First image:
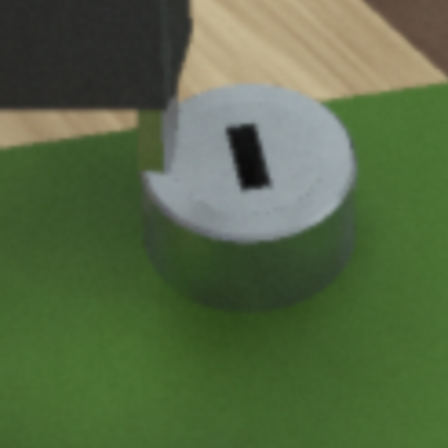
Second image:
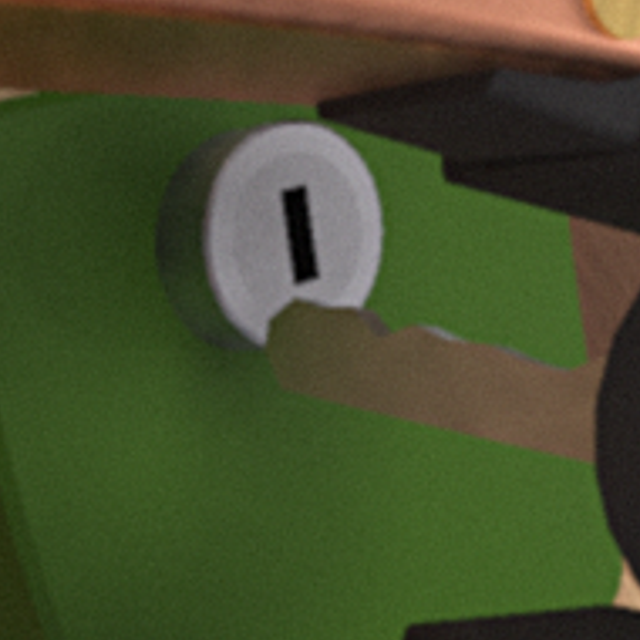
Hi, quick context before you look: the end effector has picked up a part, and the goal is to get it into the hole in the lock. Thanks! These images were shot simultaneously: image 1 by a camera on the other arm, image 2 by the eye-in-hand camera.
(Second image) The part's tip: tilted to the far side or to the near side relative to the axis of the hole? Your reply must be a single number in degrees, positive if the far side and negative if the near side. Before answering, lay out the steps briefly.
Tip at [277, 336]
30 mm back along its center line: [565, 392]
If it were straight, that would be at [557, 344]
The difference has a component of 9.4 px to the far side
At about 12.1 px/mm, that's 9.4 / 12.1 = 0.8 mm
Its tail end leans asin(0.8 / 30) = 2° that way, so its tip points to the near side
Answer: -2
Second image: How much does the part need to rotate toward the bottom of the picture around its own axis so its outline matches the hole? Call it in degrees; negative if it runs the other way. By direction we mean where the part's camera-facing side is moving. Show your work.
Across its tip, its midline runs from [275, 350] to [279, 321]
Matched to the hole, that would run from [279, 350] to [275, 321]
So it's rolled about 21° toward the top of the picture
Answer: 21
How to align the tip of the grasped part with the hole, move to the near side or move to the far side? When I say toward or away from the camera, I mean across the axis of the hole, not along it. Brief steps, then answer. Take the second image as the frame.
The second image: tip at [277, 336], hole at [299, 235]
The first image: tip at [160, 161], hole at [248, 157]
Let g be the gap along the axis, d the offset away from the second image's camera, and s the offset downward in the second image
s ≈ 7.3 mm
In the second image it looks -2.0 mm out along the axis: 0.55 g + 0.83 d - 0.05 s = -2.0
In the first image it looks -0.2 mm out along the axis: 0.69 g - 0.03 d - 0.72 s = -0.2
Solving: g = 7.0 mm, d = -6.6 mm
Answer: Far side
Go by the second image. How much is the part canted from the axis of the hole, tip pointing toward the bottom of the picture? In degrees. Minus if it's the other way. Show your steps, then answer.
Tip at [277, 336]
30 mm back along its center line: [565, 392]
If it were straight, that would be at [557, 344]
The difference has a component of 49.3 px toward the bottom of the picture
At about 17.91 px/mm, that's 49.3 / 17.91 = 2.8 mm
Its tail end leans asin(2.8 / 30) = 5° that way, so its tip points toward the top of the picture
Answer: -5
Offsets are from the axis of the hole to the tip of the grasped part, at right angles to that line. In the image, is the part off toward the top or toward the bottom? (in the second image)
Bottom
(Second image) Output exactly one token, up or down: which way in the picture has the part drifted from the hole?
down
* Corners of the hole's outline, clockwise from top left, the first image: [224, 127], [255, 122], [272, 187], [240, 192]
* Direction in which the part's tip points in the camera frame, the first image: [-0.02, 0.72, 0.69]
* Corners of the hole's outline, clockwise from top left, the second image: [279, 190], [306, 184], [319, 278], [294, 286]
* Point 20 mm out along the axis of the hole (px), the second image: [455, 224]
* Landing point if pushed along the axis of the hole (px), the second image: [230, 335]
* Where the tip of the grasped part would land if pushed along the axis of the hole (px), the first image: [163, 222]
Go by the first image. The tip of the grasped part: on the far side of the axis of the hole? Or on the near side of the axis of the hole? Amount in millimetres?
6.9 mm to the near side
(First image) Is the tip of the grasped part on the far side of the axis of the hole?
No
